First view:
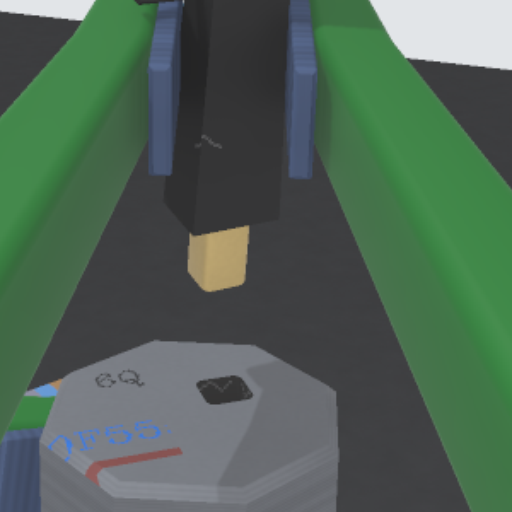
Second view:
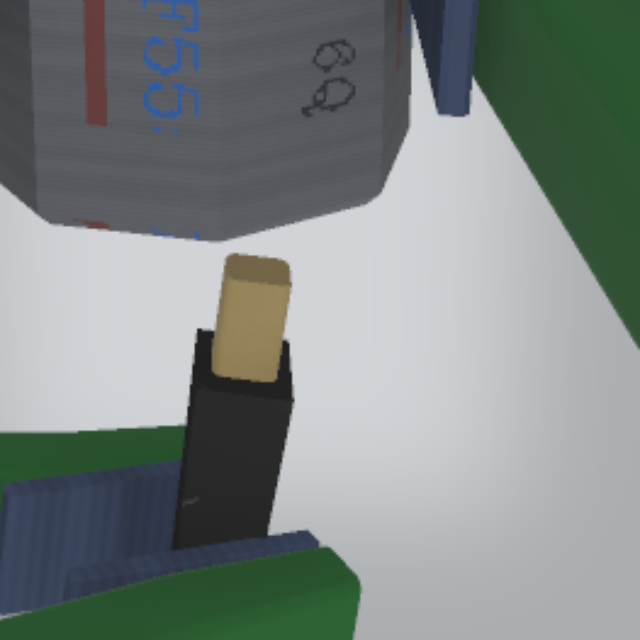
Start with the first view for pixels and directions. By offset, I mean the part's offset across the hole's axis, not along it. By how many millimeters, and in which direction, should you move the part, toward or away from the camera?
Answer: 4 mm toward the camera
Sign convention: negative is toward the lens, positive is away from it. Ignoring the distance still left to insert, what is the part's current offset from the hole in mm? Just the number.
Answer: 4
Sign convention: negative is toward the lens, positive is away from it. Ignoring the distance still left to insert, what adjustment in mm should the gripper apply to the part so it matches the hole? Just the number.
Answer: -4
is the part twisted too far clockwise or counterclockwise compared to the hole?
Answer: counterclockwise
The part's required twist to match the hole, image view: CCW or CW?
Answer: CW
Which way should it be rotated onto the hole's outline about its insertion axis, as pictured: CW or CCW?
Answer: CW
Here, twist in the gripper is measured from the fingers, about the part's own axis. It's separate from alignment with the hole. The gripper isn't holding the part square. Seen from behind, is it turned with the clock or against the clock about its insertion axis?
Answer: It's turned against the clock.
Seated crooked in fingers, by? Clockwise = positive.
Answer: -27°
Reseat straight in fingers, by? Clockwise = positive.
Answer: +27°
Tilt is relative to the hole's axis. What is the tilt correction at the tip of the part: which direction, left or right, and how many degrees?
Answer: Right, 3°
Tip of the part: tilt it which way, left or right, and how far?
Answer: 3° to the right
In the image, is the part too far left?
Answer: Yes
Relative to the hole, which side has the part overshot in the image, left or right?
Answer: Left
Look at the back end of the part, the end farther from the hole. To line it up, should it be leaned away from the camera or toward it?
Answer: Away
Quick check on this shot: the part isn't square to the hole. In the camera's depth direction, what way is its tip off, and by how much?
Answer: Away from the camera, 8°
